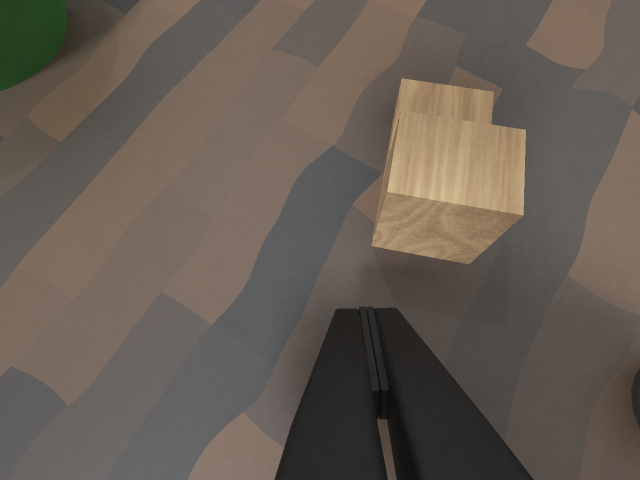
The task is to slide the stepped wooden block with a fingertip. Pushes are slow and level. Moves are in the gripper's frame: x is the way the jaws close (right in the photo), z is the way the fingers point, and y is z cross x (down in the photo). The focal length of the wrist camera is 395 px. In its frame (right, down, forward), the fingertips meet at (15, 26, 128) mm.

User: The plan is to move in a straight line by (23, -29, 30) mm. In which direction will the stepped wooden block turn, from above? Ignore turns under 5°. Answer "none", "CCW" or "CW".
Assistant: none

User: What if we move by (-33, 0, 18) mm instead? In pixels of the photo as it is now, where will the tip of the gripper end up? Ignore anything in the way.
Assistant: (269, 291)

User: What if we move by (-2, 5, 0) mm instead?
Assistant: (360, 332)

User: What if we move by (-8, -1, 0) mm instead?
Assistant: (341, 318)

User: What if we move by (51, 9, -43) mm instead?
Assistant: (601, 458)
